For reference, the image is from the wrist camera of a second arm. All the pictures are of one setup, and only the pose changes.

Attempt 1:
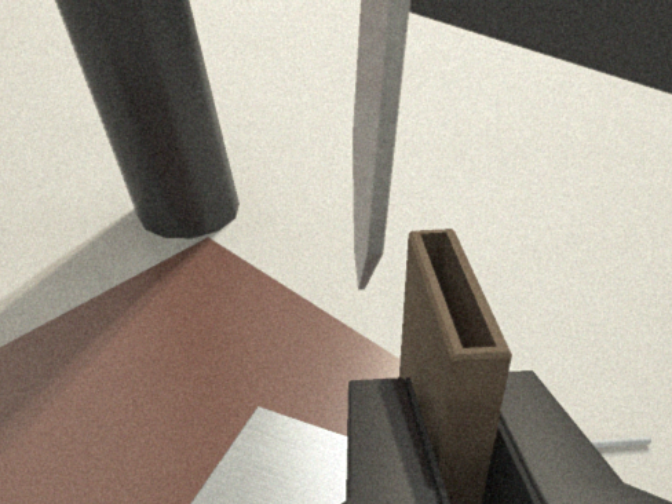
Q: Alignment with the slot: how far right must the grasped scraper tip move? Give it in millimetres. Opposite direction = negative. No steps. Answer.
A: 9.4

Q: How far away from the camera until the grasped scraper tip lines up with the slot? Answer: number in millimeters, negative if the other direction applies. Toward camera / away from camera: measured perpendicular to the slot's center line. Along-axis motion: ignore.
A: 8.7

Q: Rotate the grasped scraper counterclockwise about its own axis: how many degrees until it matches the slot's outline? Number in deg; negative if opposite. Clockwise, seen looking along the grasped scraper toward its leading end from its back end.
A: 2

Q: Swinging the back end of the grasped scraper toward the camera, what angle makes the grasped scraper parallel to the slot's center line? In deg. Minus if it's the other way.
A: -2
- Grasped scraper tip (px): (359, 269)
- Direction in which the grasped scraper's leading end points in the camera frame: [-0.02, 0.72, 0.69]

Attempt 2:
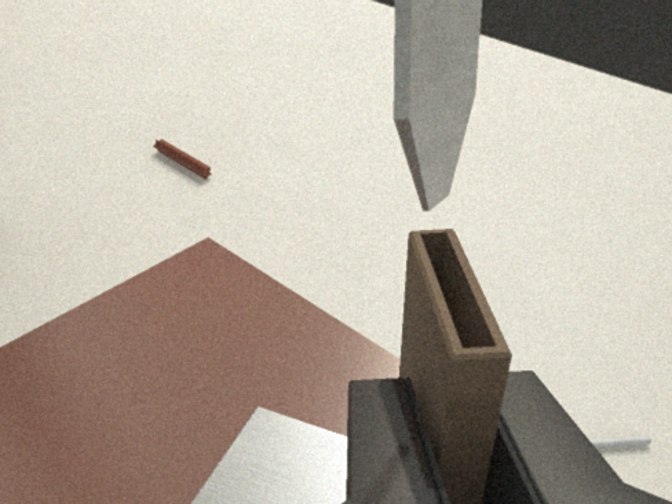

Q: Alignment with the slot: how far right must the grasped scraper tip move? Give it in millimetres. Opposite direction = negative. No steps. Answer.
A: 2.4

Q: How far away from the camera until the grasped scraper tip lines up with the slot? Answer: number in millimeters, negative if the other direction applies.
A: 5.8

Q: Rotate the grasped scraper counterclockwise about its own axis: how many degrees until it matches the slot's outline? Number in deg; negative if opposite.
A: 26

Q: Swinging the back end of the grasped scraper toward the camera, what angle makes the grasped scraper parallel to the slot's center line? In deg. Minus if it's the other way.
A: 11
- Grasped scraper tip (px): (436, 202)
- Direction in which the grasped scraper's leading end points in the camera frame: [0.05, 0.87, 0.49]

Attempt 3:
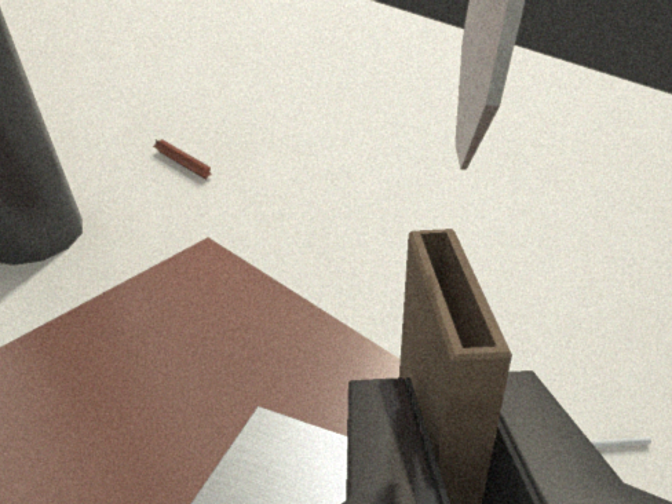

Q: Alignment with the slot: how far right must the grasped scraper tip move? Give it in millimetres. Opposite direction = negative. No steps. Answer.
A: 0.8

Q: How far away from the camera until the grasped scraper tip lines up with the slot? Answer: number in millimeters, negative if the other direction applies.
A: -4.4

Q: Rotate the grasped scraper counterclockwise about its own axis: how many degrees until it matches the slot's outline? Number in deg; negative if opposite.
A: 7
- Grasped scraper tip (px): (460, 157)
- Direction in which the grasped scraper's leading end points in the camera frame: [-0.05, 0.74, 0.67]

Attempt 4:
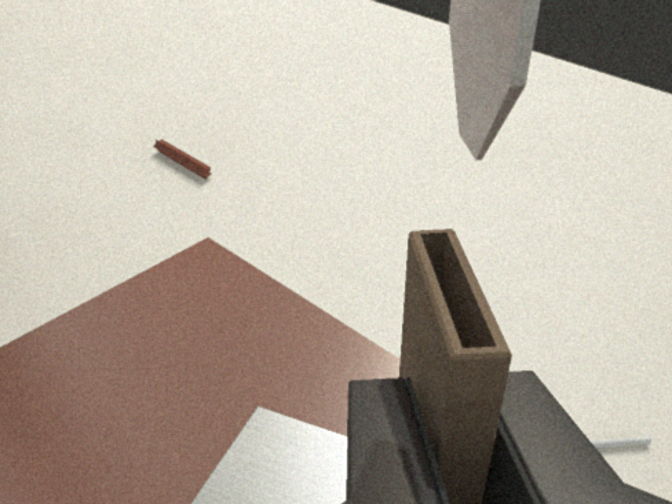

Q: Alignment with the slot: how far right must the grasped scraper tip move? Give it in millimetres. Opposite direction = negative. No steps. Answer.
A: 0.0

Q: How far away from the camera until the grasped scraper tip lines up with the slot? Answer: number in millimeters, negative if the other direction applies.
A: 0.0

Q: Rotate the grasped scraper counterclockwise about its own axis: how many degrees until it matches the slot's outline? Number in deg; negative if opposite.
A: 0

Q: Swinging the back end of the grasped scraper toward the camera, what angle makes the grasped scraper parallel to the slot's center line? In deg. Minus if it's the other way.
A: 0
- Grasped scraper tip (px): (470, 146)
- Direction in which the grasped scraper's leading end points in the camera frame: [0.04, 0.75, 0.66]

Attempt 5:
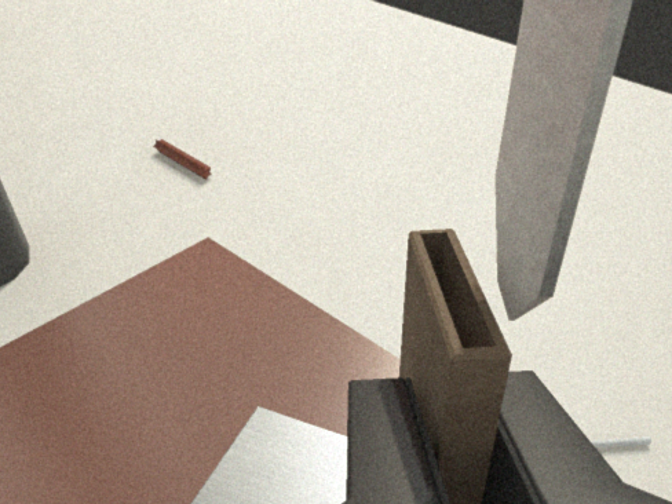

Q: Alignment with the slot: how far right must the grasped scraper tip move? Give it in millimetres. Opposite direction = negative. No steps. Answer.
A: -5.5

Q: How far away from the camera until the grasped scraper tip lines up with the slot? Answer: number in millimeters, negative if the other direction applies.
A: 3.0

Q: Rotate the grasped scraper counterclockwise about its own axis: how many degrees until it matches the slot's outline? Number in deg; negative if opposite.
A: 5

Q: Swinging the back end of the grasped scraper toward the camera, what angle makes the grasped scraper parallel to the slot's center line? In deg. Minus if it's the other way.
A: -4
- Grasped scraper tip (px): (505, 300)
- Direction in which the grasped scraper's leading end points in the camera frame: [0.04, 0.71, 0.71]

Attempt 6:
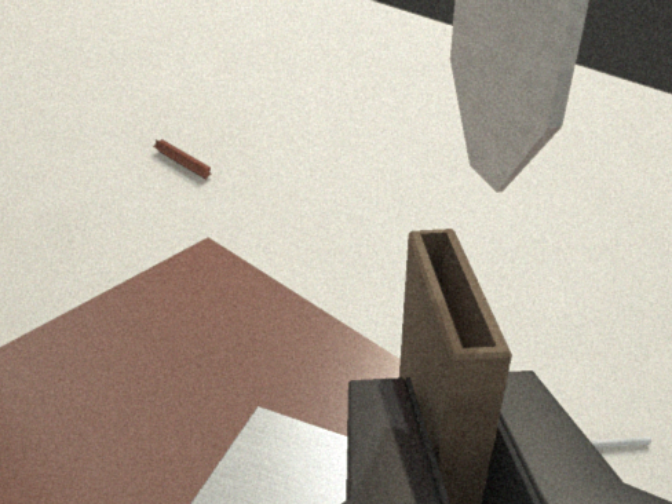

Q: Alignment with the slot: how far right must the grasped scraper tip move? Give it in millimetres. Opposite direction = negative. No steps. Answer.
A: -1.8

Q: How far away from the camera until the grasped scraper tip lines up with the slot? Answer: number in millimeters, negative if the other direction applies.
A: -0.6

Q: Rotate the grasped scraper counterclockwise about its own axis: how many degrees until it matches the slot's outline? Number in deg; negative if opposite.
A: -8

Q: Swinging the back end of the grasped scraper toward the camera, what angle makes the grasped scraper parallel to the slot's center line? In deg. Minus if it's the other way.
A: 0
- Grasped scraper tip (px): (485, 178)
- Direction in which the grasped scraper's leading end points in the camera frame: [0.04, 0.75, 0.66]

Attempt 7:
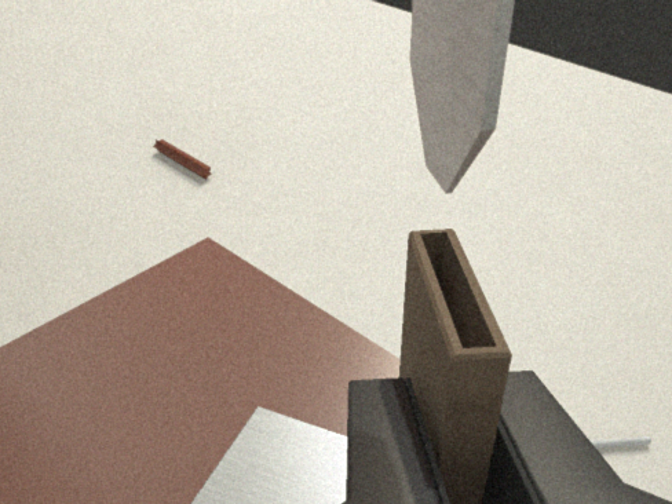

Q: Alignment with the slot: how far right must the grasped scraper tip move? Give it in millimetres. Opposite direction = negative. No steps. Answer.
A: 2.6

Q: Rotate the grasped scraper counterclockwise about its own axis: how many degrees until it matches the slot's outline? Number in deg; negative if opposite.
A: -5

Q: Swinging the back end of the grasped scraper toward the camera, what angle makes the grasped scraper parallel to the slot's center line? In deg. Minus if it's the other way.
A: 0
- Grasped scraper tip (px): (438, 179)
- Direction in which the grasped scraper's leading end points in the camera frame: [0.04, 0.75, 0.66]

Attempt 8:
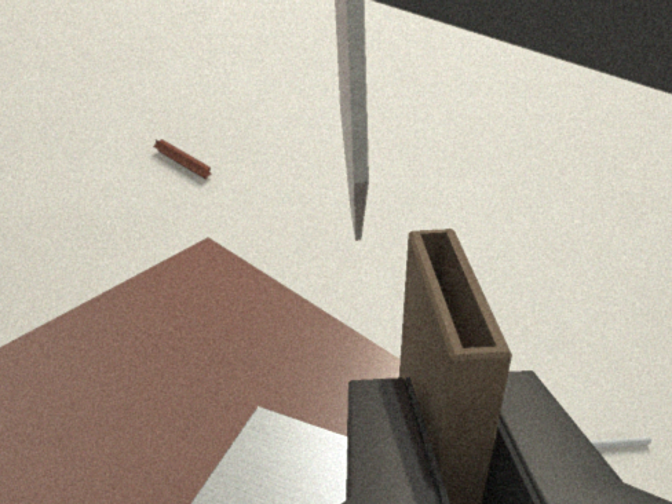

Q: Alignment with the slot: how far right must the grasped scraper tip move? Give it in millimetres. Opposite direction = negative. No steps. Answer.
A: 10.2

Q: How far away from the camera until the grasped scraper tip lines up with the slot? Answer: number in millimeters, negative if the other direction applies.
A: 3.5

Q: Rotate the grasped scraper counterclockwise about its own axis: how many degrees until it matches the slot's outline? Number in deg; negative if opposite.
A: 1

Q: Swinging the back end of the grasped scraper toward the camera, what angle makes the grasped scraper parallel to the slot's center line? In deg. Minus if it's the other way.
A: 2
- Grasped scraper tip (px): (355, 225)
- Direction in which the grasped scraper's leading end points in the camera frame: [0.08, 0.78, 0.62]
